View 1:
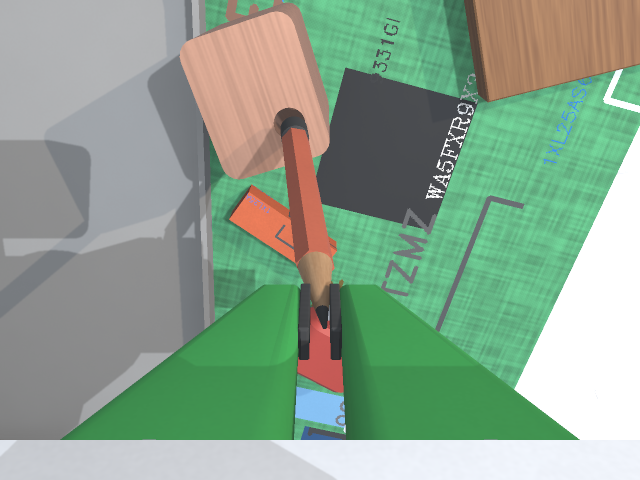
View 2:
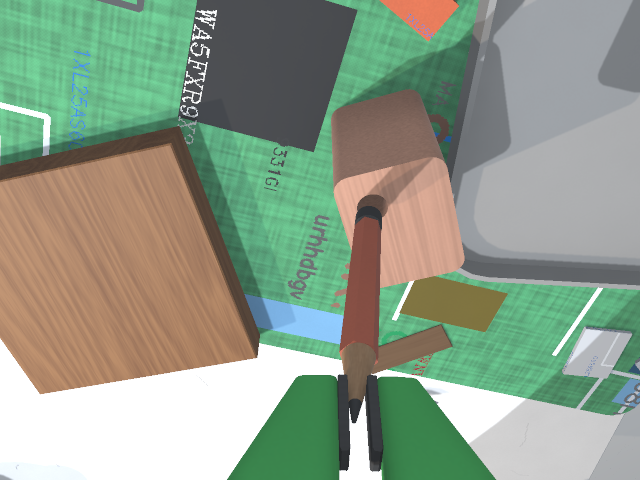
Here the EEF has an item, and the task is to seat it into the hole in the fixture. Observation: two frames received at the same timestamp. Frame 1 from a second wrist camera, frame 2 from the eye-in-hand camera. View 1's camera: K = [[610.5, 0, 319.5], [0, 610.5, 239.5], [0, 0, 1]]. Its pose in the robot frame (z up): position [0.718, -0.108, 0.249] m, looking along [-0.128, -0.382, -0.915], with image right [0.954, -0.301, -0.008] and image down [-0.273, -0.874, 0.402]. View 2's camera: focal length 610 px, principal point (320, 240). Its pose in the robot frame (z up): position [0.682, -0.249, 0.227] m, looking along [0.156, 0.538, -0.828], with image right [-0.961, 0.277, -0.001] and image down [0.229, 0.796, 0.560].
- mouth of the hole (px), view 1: (289, 123)
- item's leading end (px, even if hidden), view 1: (293, 128)
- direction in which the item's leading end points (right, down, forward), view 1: [-0.10, -0.54, 0.84]
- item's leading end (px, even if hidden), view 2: (368, 216)
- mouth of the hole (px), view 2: (372, 207)
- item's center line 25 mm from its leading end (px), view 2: (366, 251)
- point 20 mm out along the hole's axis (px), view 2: (377, 242)
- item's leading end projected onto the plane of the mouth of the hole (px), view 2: (367, 207)
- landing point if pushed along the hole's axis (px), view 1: (294, 123)
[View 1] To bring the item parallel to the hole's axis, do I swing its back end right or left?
left
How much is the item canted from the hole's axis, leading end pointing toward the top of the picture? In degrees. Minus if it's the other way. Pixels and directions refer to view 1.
8.8
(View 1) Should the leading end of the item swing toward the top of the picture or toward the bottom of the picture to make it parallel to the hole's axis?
down
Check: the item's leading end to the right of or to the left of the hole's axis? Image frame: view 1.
right
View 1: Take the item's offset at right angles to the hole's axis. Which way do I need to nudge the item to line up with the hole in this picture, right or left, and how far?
Left, 2 mm
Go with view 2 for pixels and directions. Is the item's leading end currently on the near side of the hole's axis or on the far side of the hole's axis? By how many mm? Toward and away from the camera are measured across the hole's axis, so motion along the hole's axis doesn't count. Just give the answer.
0 mm
